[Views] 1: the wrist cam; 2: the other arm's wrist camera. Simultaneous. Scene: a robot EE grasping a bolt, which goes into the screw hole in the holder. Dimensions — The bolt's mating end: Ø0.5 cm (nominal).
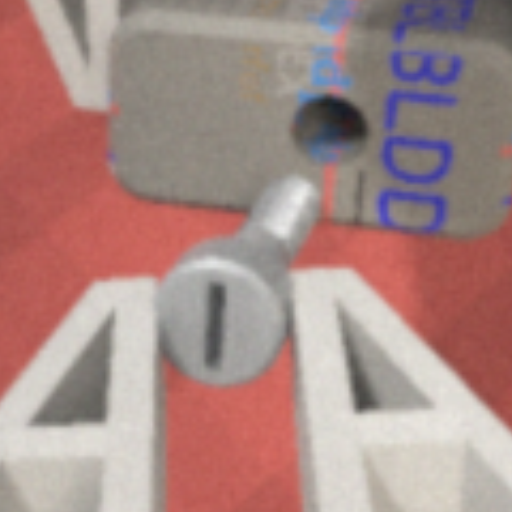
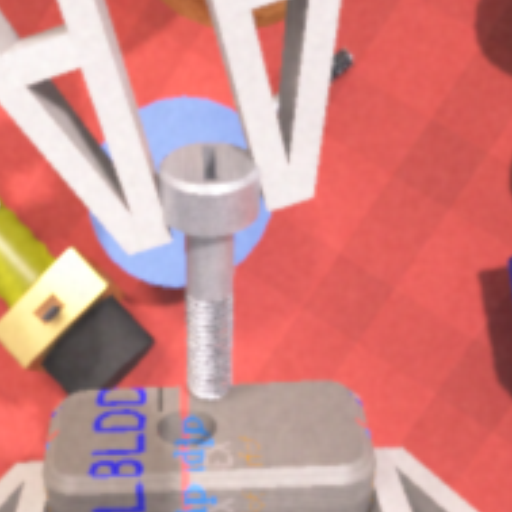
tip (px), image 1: [292, 203]
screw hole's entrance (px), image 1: [329, 131]
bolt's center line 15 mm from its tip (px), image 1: [252, 266]
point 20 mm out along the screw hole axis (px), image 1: [286, 235]
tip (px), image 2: [209, 385]
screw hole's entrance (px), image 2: [186, 427]
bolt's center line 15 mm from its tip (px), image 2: [209, 270]
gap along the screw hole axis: 0.8 mm
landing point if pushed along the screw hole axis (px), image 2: [209, 391]
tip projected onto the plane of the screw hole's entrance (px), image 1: [294, 199]
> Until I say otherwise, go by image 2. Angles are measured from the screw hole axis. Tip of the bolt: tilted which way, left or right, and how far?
1.6° to the left
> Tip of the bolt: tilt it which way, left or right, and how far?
1.6° to the right
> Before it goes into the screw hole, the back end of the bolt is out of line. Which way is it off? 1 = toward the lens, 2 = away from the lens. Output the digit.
1
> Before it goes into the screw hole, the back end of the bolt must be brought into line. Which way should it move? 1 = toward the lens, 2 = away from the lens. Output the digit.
2
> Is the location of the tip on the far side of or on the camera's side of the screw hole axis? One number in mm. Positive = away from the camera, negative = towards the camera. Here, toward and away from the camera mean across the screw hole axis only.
6.4
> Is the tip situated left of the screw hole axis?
no
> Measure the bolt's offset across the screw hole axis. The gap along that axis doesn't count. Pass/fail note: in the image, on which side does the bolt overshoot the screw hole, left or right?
Right
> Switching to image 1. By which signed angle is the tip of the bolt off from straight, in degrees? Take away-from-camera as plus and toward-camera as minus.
+4.7°
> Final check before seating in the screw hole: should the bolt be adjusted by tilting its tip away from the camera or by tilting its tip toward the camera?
It should be adjusted by tilting its tip 4.7° toward the camera.
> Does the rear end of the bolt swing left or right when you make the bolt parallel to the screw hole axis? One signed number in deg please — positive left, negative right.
-3.2
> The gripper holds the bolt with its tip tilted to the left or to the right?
The tip is tilted to the right.
